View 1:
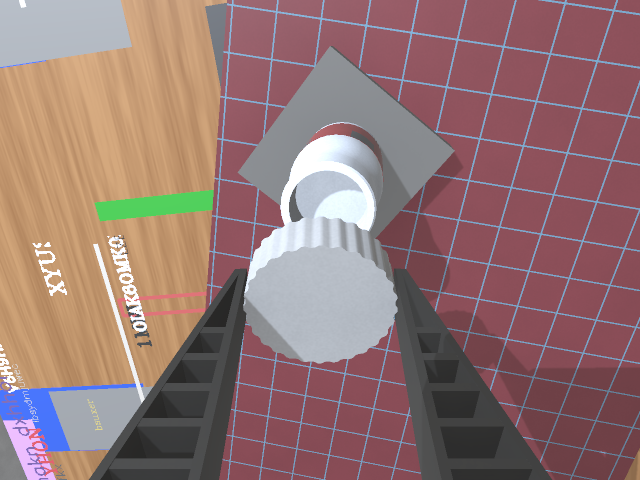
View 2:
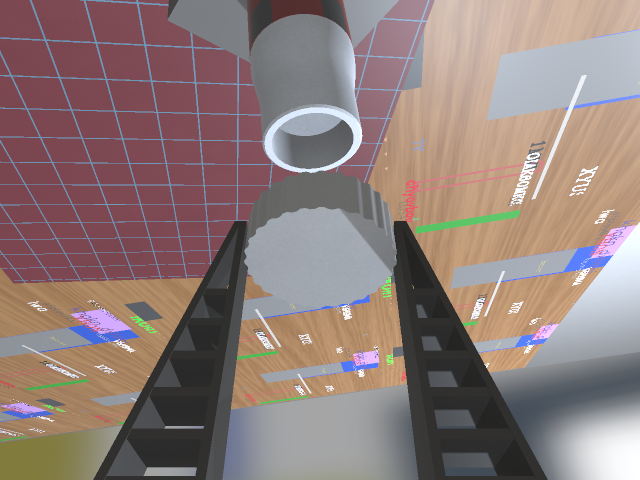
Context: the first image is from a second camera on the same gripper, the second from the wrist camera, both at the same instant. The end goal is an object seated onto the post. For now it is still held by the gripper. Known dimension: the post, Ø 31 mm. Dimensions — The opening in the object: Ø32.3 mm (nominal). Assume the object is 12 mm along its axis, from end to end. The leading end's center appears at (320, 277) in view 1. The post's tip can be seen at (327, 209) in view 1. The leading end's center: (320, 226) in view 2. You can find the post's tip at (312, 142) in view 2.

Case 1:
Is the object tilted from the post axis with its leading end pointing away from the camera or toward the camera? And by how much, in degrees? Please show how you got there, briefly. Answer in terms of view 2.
Leading end at (320, 226)
10 mm back along its center line: (320, 255)
If it were straight, that would be at (324, 260)
The difference has a component of 4.3 px toward the camera
At about 1.91 px/mm, that's 4.3 / 1.91 = 2.3 mm
Its back end leans asin(2.3 / 10) = 13° that way, so its leading end points away from the camera
Answer: 13 degrees away
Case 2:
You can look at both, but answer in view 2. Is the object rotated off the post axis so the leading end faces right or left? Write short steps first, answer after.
Leading end at (320, 226)
10 mm back along its center line: (320, 255)
If it were straight, that would be at (324, 260)
The difference has a component of 3.6 px left
At about 4.03 px/mm, that's 3.6 / 4.03 = 0.9 mm
Its back end leans asin(0.9 / 10) = 5° that way, so its leading end points right
Answer: Right
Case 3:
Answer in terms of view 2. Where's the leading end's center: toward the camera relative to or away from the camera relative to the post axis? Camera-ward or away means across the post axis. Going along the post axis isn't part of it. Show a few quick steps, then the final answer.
View 2: leading end at (320, 226), post at (312, 142)
View 1: leading end at (320, 277), post at (327, 209)
Let g be the gap along the axis, d the offset away from view 2's camera, and s the offset to the right in view 2
s ≈ -0.9 mm
In view 2 it looks 21.4 mm out along the axis: 0.75 g + 0.66 d = 21.4
In view 1 it looks 17.4 mm out along the axis: 0.31 g - 0.89 d + 0.33 s = 17.4
Solving: g = 35.2 mm, d = -7.6 mm
Answer: Toward
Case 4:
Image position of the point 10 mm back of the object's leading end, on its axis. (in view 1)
(320, 302)
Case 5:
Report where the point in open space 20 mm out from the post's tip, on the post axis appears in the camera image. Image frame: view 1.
(321, 230)
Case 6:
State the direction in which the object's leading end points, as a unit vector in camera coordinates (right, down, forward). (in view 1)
[0.00, -0.55, 0.84]
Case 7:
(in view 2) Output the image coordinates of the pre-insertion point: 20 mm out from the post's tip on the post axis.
(319, 195)
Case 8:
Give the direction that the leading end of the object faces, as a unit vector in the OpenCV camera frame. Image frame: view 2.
[0.00, -0.72, 0.69]
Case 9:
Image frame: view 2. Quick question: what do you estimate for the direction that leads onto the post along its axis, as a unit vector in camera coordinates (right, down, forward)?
[-0.11, -0.85, 0.51]
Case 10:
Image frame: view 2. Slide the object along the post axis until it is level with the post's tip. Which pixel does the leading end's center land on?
(307, 125)
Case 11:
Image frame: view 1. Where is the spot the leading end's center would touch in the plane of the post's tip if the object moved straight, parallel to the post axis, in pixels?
(332, 231)
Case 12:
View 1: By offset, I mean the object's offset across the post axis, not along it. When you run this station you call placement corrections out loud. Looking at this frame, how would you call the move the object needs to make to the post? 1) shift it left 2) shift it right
1
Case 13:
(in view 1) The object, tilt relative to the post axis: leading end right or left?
Left
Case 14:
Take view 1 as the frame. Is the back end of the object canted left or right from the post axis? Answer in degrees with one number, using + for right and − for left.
+9
